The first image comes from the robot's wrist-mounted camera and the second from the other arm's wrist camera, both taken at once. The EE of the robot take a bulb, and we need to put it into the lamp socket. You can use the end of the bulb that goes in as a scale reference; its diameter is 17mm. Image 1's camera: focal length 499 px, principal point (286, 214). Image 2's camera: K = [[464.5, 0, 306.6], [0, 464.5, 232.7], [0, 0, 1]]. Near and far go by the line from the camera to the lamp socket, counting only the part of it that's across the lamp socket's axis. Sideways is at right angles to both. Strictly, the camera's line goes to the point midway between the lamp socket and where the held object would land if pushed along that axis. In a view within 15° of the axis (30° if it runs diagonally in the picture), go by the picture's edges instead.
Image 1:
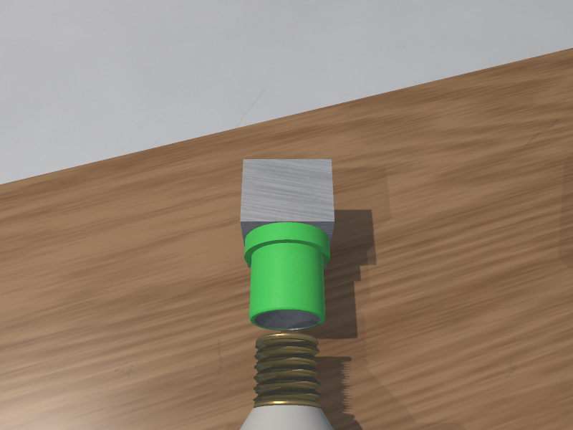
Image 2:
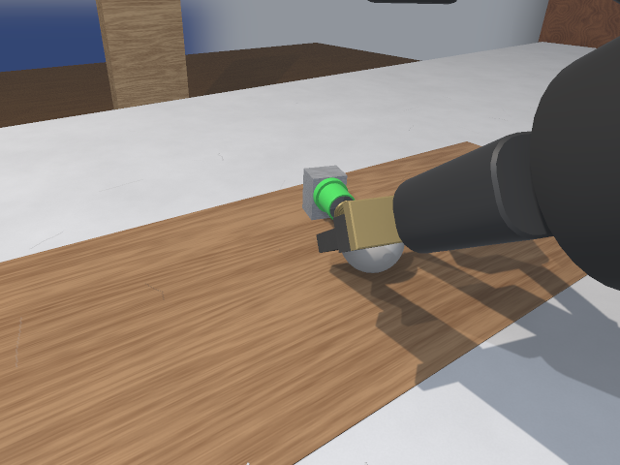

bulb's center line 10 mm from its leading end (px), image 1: (287, 380)
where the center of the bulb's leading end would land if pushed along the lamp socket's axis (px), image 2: (342, 208)
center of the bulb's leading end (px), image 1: (287, 340)
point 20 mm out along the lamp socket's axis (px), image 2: (355, 221)
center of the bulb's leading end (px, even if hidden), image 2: (345, 211)
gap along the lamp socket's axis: 5.3 mm
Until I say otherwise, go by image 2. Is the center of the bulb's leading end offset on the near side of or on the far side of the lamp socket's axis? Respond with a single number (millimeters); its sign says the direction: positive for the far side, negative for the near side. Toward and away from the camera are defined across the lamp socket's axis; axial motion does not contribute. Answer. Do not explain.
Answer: -0.1
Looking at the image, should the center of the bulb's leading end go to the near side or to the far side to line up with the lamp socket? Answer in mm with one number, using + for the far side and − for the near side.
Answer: 0.1
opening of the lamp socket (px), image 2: (342, 208)
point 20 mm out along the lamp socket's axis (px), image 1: (287, 400)
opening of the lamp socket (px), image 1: (287, 320)
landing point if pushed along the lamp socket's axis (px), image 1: (287, 320)
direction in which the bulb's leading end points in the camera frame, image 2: [-0.33, -0.48, 0.82]
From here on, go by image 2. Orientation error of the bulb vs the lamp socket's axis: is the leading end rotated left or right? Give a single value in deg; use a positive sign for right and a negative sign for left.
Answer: 0
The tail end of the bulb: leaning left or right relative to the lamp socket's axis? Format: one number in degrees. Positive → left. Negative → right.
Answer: 0
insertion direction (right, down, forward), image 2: [-0.33, -0.47, 0.82]
